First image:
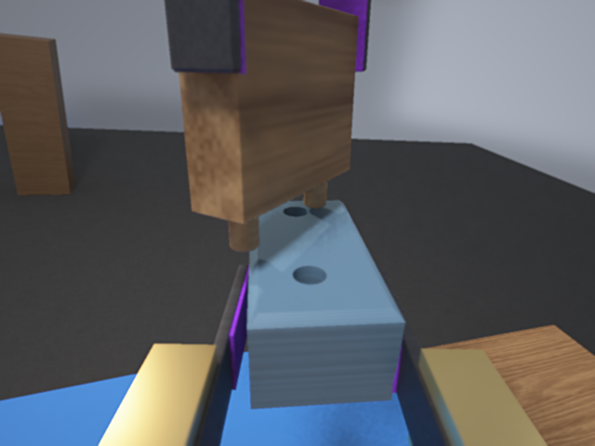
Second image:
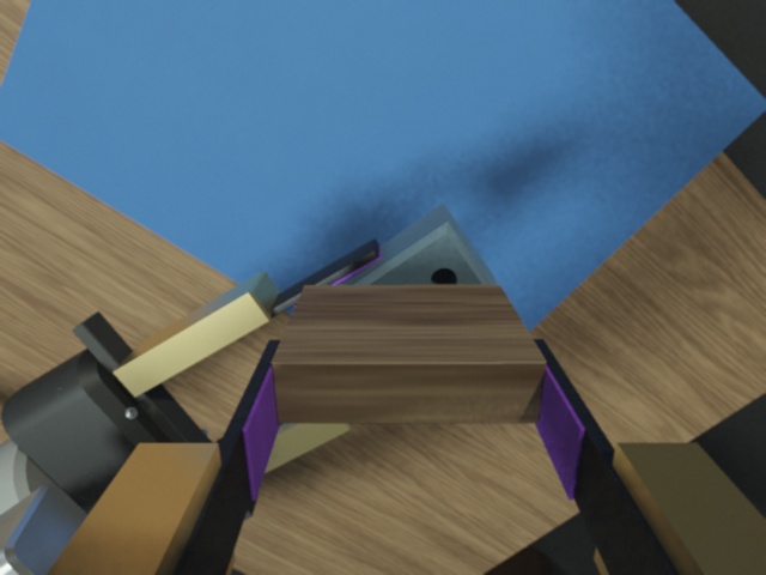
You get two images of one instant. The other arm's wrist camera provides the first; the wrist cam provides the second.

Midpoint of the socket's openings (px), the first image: (301, 238)
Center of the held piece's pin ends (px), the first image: (284, 223)
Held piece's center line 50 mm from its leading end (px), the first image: (284, 56)
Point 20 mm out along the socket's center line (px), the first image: (303, 178)
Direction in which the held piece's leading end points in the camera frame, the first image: [-0.01, 0.93, 0.37]
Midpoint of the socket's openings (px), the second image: (395, 311)
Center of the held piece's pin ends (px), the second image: (400, 294)
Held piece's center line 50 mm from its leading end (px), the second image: (406, 366)
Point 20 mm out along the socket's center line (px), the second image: (393, 338)
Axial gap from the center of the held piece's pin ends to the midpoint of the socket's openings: 3 mm
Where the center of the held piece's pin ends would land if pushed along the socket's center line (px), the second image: (401, 291)
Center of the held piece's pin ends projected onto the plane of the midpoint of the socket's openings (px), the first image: (284, 230)
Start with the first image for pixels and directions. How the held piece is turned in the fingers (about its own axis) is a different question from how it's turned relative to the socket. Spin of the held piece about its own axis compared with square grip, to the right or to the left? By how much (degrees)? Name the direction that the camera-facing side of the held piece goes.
0 degrees
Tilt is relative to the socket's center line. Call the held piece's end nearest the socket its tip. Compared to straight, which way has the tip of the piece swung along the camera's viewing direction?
Toward the camera
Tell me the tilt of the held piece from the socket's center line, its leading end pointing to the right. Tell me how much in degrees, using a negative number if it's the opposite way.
1
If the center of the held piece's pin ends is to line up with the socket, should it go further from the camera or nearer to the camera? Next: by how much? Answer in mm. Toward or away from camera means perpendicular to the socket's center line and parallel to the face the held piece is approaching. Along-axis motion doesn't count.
Nearer, 6 mm
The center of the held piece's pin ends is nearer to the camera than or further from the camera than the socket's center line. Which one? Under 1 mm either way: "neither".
Further
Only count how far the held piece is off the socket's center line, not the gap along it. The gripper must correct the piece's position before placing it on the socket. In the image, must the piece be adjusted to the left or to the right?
To the right
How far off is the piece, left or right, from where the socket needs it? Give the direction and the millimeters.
6 mm left
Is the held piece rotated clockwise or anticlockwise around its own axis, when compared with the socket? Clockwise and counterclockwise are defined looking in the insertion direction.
Clockwise
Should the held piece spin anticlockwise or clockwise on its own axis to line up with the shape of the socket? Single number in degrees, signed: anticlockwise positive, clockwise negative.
36
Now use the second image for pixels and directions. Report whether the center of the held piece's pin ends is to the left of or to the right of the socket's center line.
Right
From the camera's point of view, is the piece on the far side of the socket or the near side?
The near side
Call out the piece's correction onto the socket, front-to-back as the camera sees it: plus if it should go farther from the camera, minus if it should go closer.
+8 mm
